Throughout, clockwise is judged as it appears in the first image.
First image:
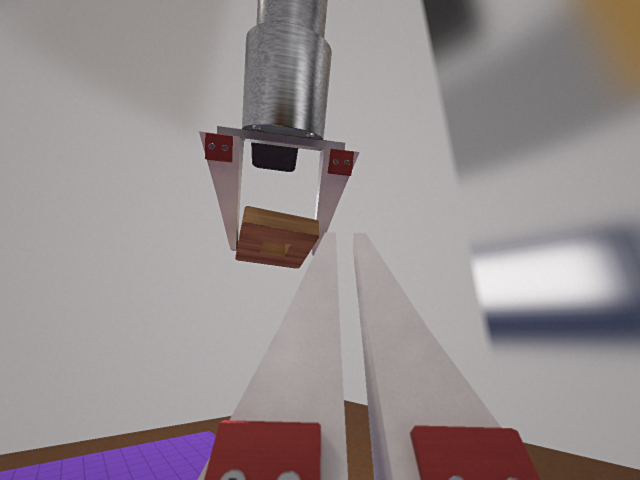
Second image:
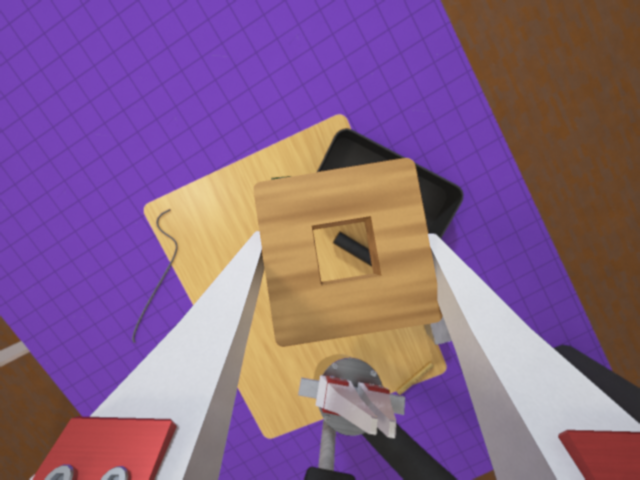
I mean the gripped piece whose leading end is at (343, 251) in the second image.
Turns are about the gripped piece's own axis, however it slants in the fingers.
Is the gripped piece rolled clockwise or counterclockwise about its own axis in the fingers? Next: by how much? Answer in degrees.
Clockwise, 10 degrees
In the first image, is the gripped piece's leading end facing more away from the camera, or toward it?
Toward
